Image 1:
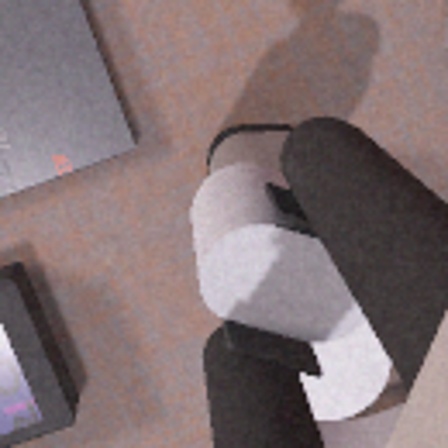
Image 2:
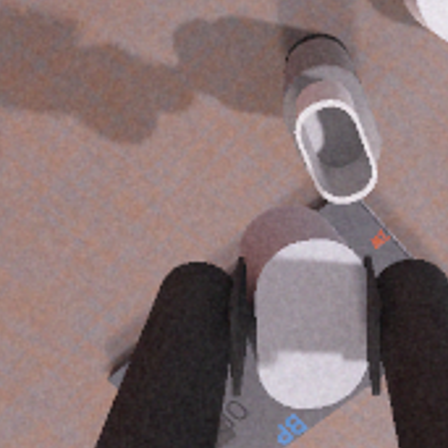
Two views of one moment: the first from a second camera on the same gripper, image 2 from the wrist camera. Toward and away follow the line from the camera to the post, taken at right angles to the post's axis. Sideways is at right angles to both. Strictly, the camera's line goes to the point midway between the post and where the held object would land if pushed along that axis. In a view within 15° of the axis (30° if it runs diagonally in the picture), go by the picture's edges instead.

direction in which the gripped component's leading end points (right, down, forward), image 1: [-0.04, -0.45, 0.89]
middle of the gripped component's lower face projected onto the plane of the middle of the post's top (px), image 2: (290, 220)

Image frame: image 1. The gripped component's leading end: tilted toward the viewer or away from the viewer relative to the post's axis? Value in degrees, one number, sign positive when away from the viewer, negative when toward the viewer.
-12.4

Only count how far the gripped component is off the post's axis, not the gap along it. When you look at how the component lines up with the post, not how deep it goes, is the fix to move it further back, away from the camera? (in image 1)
Yes
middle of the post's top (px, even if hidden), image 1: (307, 250)
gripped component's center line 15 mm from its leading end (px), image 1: (284, 268)

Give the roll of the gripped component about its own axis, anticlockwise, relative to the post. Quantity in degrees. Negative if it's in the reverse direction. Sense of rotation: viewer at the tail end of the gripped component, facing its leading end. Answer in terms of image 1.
-20.6

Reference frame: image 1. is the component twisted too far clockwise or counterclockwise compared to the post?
clockwise
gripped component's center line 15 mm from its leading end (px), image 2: (306, 312)
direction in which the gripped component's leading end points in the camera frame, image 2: [-0.21, -0.16, 0.97]
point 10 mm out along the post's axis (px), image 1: (316, 267)

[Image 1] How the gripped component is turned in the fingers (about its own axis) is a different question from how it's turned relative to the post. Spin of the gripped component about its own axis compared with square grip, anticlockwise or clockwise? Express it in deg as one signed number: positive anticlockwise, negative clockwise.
0.6
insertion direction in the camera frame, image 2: [0.00, -0.26, 0.96]
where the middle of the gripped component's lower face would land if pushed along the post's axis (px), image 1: (253, 179)
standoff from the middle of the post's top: 26.5 mm
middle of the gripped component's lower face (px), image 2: (288, 278)
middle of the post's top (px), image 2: (336, 152)
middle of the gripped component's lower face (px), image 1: (270, 218)

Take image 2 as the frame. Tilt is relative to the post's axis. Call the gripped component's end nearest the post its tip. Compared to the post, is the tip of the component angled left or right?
Left.

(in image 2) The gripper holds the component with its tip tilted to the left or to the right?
The tip is tilted to the left.
